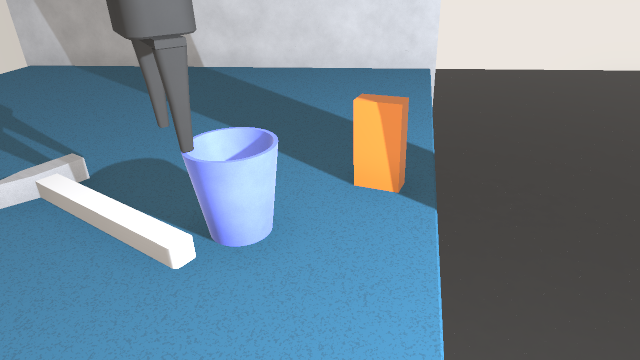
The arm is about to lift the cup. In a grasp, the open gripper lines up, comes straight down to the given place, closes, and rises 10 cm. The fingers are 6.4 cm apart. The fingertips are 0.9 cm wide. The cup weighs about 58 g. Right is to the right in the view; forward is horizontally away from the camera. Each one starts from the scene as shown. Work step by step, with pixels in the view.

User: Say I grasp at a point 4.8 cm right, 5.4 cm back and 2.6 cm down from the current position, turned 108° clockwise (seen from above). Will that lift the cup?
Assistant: Open fingertips: [179, 200] and [268, 188]
Their height above the table: 5.8 cm
Way in: clear.
The fingers overlap it by 2.3 cm from their tips.
They only catch its edge, so the first finger pushes it aside.
Answer: No

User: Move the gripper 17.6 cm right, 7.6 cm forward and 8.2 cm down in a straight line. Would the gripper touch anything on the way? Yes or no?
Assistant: Path of the gripper's tip: [174, 137] to [377, 179]
Height above the table: 8.3 cm to 0.1 cm
After 6.6 cm, a finger hits the cup at [272, 164].
Answer: Yes
